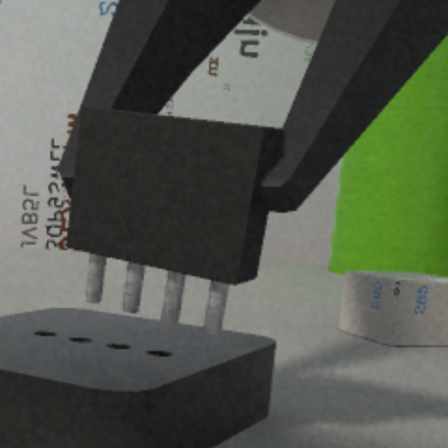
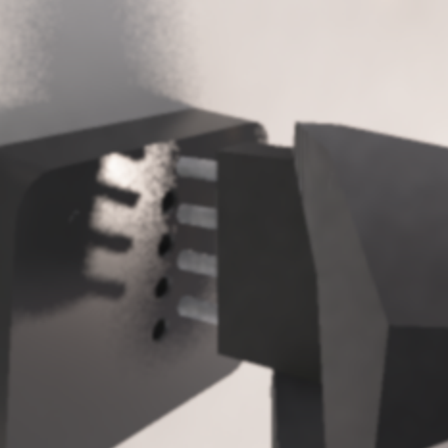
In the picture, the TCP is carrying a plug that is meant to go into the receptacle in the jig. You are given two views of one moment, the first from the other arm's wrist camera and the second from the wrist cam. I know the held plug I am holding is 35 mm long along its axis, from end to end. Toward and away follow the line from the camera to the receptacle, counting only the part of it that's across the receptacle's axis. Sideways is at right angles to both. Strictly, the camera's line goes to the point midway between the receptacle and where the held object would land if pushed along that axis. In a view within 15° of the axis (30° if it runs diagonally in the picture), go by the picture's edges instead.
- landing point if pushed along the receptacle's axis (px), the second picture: [156, 227]
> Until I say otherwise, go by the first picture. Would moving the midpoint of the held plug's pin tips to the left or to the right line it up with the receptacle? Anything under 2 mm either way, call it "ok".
left
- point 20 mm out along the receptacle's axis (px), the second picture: [258, 302]
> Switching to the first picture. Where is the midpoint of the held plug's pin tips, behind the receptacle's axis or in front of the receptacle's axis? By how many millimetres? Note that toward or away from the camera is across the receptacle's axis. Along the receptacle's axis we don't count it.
in front, 1.2 mm
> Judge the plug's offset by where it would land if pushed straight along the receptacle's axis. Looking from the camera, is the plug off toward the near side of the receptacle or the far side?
Near side
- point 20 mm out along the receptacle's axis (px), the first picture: [107, 233]
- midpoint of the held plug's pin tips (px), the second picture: [182, 236]
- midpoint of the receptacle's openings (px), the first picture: [99, 343]
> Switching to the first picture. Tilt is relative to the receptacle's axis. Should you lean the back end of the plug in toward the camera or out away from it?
away
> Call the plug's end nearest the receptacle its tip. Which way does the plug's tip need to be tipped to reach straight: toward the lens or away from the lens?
Toward the lens, by 5°.
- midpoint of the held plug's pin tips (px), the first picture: [149, 316]
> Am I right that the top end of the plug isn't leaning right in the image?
No
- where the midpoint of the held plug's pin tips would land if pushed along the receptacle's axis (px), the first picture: [146, 347]
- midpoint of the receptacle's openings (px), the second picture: [165, 266]
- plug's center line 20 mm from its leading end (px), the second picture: [286, 256]
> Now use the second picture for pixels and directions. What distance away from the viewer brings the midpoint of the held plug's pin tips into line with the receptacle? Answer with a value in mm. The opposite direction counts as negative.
6.3
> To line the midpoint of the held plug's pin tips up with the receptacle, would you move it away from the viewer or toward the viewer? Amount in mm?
away, 6.3 mm
